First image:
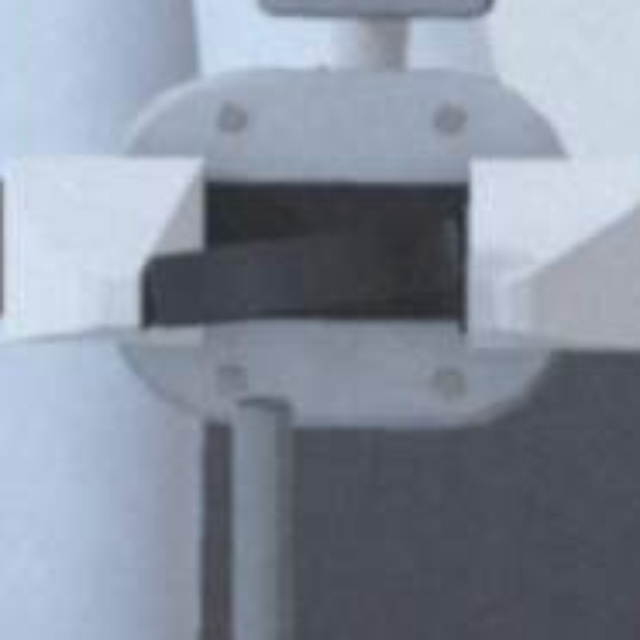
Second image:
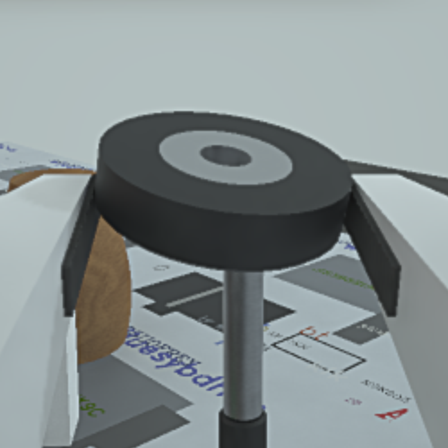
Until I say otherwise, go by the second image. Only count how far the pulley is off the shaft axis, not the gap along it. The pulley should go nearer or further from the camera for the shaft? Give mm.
Further, 11.5 mm.
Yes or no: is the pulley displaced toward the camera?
Yes
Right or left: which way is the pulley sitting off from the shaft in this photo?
left
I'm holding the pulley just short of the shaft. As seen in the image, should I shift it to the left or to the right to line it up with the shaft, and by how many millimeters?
To the right, 4.4 mm
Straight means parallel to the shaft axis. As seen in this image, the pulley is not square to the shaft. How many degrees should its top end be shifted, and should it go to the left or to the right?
8 degrees, to the left
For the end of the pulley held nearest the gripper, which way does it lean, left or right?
right
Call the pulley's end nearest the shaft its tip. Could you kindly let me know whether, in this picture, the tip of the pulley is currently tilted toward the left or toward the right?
The tip is tilted toward the left.
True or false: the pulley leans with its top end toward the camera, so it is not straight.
True
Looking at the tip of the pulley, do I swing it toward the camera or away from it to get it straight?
Toward
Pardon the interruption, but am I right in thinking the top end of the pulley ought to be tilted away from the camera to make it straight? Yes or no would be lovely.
Yes
